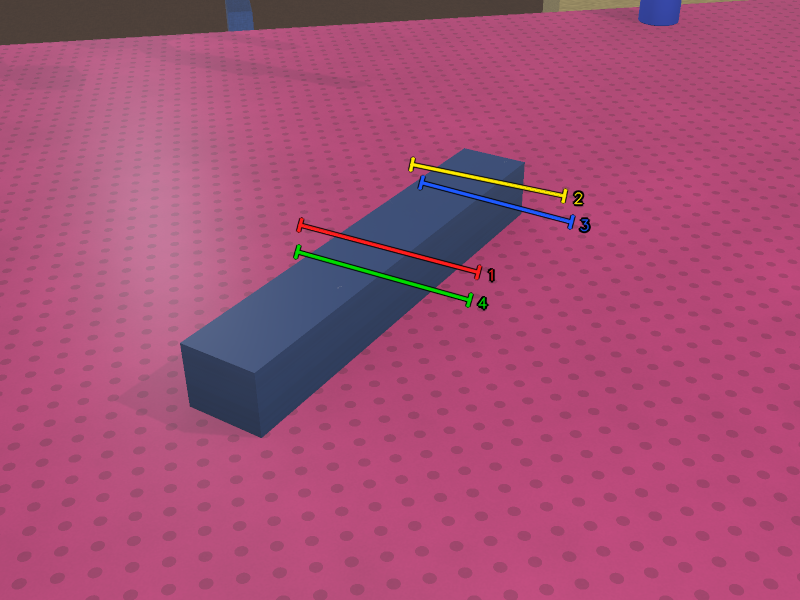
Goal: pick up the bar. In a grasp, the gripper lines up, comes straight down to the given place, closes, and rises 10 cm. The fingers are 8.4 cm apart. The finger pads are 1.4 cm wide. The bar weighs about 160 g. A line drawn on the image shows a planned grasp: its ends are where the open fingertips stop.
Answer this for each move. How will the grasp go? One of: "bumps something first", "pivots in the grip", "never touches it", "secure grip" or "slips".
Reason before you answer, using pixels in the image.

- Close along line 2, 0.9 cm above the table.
Open fingertips: (411, 164) and (564, 195)
Way in: clear.
Between the pads: nothing. They close 0.2 cm to the side of it.
Answer: never touches it
